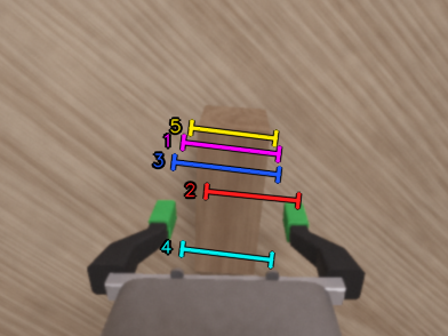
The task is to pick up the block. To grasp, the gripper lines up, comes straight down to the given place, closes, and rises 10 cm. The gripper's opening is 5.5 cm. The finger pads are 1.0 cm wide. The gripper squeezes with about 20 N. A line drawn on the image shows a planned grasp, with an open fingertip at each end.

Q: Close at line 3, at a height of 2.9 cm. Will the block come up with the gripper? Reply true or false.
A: true
